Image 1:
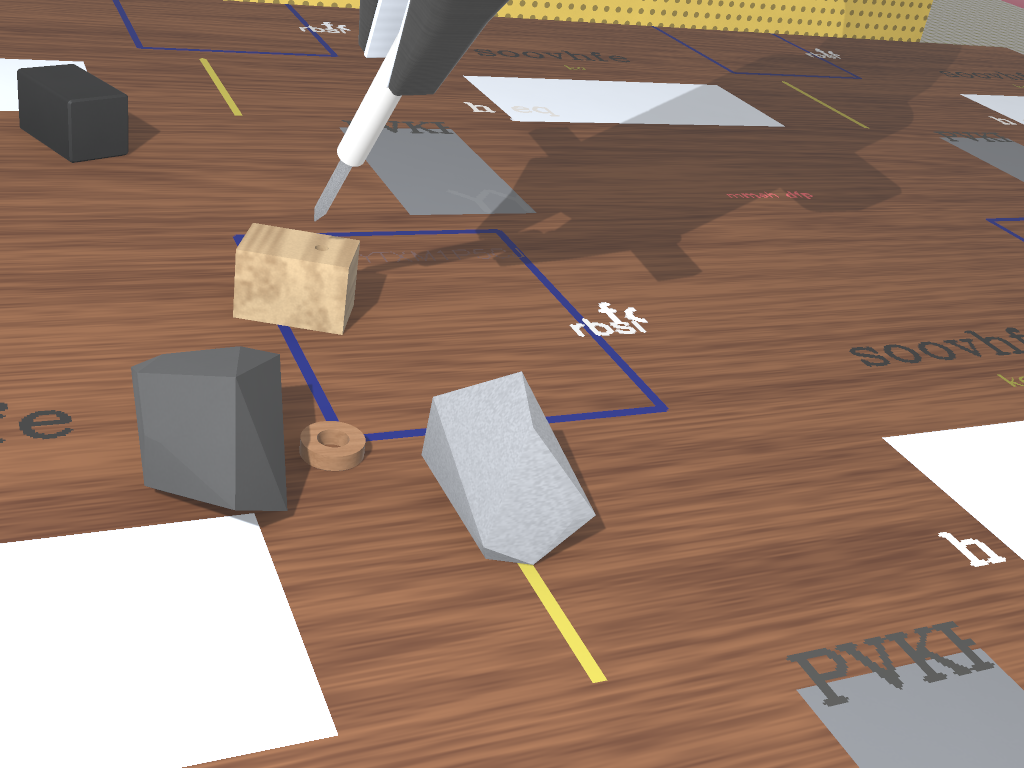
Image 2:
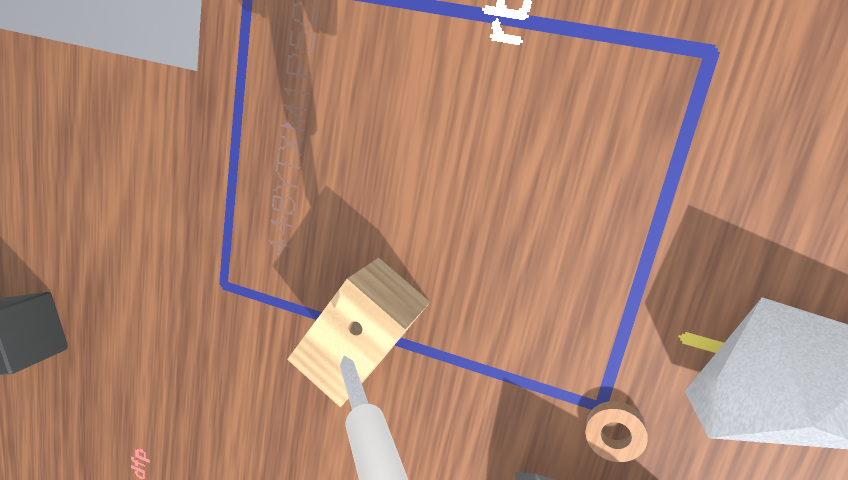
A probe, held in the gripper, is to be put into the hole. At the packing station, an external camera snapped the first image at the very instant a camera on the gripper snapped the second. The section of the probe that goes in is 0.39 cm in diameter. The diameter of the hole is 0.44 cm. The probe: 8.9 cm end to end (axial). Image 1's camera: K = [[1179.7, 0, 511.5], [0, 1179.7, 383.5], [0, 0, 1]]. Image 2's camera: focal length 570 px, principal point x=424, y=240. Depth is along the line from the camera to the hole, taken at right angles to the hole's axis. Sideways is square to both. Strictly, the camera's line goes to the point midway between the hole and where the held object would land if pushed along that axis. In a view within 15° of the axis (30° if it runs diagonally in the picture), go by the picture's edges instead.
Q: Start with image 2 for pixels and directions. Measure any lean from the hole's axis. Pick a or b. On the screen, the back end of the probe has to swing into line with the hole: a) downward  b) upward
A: b
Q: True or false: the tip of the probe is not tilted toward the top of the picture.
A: False
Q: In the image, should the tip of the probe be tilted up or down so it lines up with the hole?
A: down
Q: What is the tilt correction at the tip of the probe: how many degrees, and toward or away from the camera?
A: 25° toward the camera
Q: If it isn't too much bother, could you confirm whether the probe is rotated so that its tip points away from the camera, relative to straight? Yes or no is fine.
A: Yes
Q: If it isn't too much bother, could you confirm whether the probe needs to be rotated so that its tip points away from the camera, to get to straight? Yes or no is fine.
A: No
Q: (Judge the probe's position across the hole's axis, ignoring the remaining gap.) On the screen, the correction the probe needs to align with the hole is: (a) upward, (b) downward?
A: (a) upward
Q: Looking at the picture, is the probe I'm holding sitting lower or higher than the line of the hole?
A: lower
